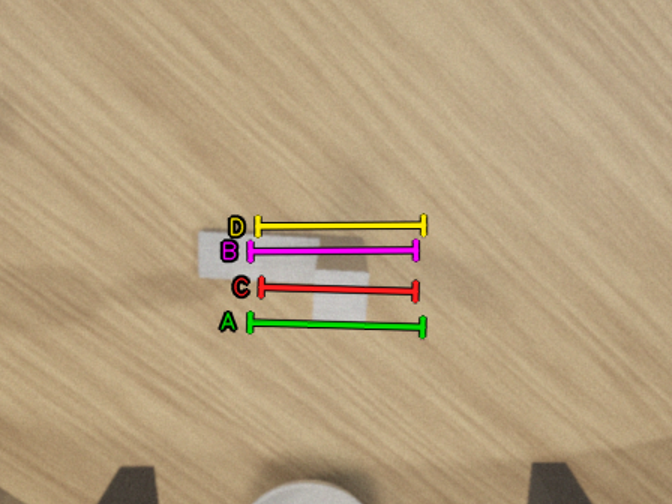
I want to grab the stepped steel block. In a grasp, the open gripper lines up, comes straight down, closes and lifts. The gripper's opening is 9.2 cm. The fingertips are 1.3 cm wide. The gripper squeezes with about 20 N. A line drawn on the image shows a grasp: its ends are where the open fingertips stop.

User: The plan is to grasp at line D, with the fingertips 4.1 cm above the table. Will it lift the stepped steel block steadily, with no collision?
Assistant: No.
